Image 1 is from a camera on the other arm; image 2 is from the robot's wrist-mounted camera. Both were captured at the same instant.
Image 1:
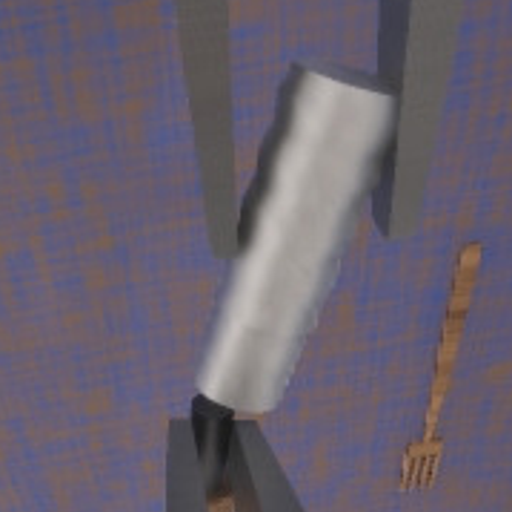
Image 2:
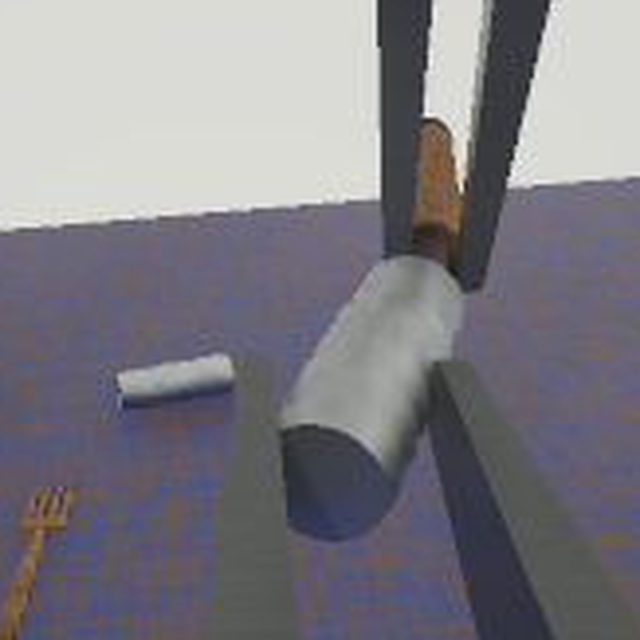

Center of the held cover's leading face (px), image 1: (235, 385)
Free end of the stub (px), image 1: (213, 404)
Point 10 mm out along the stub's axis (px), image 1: (217, 366)
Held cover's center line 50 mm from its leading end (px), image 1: (324, 147)
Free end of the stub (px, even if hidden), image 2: (432, 296)
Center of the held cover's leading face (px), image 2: (411, 304)
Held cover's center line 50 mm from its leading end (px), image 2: (342, 442)
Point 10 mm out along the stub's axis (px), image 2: (433, 316)
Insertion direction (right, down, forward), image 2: [0.15, -0.46, 0.87]
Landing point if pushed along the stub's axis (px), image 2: (411, 293)
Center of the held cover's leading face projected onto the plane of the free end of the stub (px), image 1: (232, 406)
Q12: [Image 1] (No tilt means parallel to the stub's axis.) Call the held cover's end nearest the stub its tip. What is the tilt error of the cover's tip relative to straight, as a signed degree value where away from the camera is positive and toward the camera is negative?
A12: -6°
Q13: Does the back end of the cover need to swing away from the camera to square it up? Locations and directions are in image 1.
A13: No
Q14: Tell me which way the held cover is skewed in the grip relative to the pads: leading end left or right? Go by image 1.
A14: Left
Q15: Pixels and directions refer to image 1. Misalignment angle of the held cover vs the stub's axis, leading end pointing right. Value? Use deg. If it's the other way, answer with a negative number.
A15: -11
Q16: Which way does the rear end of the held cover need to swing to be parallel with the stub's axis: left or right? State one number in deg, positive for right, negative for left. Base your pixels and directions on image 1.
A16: -11
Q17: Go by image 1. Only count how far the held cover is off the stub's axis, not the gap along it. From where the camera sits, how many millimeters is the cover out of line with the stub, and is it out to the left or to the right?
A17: 4.1 mm, to the right
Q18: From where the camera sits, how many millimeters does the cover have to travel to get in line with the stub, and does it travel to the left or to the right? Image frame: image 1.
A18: 4.1 mm, to the left
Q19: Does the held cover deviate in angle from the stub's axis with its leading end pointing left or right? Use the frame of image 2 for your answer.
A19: Right
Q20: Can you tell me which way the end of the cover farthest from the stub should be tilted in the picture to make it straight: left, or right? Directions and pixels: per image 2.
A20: Right
